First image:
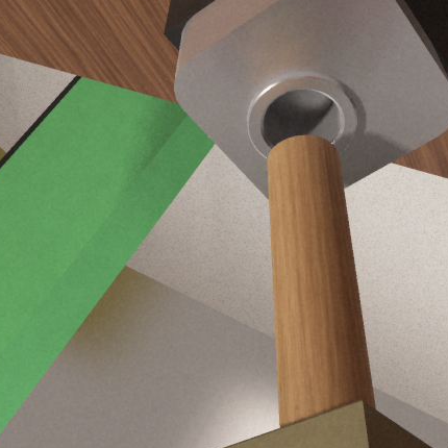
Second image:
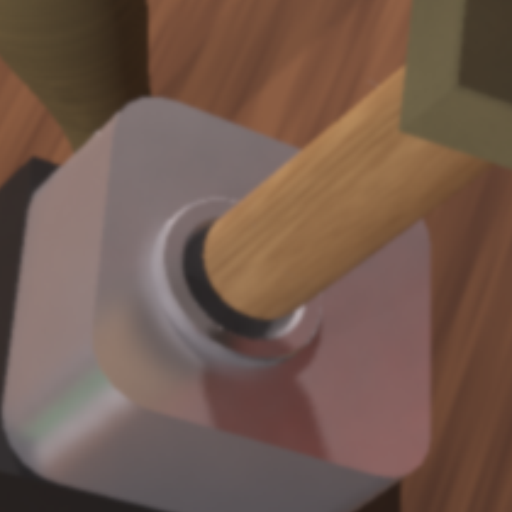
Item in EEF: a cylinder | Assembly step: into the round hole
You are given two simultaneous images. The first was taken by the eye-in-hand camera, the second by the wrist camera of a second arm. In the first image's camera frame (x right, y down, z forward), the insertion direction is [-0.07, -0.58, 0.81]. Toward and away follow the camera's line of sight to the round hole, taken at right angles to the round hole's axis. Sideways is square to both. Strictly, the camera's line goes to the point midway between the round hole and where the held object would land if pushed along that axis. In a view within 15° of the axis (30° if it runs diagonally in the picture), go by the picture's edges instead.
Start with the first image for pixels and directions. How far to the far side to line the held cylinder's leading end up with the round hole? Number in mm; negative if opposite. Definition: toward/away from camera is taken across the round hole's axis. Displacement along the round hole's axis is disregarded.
-4

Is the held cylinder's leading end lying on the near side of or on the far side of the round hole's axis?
far side

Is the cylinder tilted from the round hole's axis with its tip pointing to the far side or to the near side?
near side

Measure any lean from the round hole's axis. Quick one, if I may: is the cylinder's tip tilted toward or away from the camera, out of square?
Toward
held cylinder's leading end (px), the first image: [303, 160]
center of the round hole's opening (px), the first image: [302, 125]
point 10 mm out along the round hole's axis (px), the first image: [305, 148]
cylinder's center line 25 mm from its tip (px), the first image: [311, 245]
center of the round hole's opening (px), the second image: [244, 277]
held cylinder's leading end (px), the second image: [261, 262]
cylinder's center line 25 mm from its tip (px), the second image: [343, 198]
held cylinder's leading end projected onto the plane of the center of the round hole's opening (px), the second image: [227, 290]
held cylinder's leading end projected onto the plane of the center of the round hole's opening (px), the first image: [300, 139]

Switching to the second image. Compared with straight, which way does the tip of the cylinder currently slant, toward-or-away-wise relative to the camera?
Away from the camera
